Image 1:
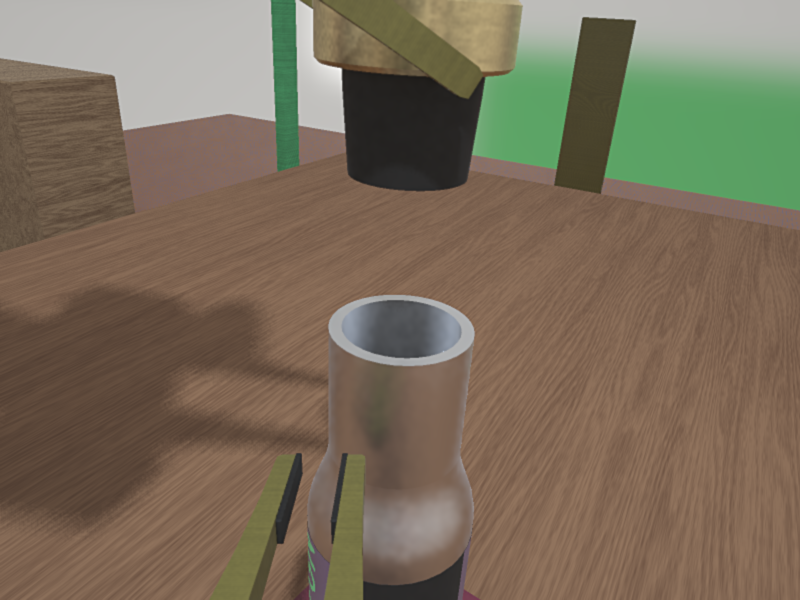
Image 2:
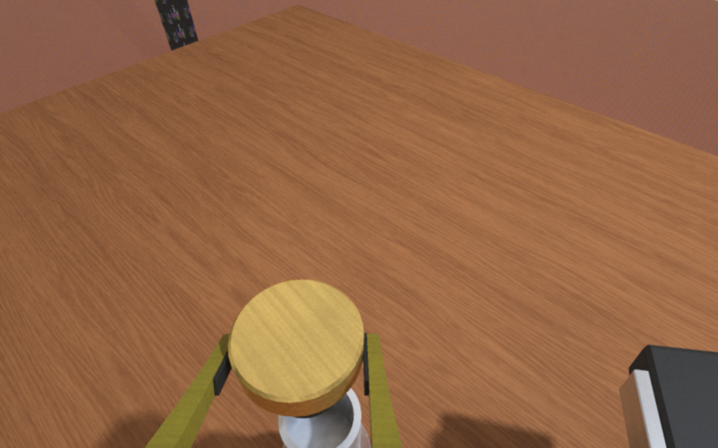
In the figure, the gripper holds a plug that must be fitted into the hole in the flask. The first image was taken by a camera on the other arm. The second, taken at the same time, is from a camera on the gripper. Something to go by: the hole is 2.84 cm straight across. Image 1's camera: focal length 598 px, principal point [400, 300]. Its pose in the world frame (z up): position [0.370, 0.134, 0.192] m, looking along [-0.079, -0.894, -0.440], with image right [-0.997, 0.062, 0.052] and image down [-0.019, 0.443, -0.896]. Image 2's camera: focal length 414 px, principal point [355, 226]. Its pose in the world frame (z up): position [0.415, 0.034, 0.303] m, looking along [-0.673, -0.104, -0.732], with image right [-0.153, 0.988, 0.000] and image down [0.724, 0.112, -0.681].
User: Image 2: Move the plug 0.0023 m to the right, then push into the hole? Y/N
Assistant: Yes. It's already straight, so go ahead.
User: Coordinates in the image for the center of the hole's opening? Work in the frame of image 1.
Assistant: [401, 326]
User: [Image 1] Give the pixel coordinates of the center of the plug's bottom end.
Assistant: [407, 174]
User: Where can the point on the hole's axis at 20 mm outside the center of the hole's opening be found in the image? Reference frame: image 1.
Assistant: [406, 247]
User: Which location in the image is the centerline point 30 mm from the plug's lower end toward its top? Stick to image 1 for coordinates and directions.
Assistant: [416, 19]
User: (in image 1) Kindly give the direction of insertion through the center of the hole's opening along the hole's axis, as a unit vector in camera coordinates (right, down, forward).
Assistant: [-0.05, 0.90, 0.44]
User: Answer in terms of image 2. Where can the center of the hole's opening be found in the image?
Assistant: [319, 415]
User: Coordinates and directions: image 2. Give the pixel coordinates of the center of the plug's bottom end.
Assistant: [306, 380]
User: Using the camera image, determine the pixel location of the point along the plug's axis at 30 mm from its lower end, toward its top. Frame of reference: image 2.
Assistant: [297, 339]
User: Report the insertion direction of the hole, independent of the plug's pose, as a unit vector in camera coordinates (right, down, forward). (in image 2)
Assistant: [0.00, 0.68, 0.73]
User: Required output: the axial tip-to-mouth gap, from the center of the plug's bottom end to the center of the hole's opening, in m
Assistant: 0.0358 m
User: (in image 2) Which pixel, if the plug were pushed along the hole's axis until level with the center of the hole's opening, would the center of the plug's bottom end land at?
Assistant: [314, 415]
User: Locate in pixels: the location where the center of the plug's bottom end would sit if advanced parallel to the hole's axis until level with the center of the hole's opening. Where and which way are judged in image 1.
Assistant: [399, 321]
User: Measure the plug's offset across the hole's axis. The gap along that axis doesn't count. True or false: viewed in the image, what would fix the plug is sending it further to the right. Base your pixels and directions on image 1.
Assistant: True
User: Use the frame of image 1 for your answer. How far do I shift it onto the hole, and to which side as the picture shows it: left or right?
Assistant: 0.7 mm to the right
